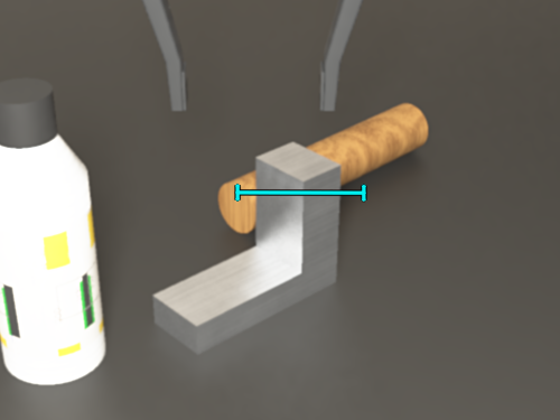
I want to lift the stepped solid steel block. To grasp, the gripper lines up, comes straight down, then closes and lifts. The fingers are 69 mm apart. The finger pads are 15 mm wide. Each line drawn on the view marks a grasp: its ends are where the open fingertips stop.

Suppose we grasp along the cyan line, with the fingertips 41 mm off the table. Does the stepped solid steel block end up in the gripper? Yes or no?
No
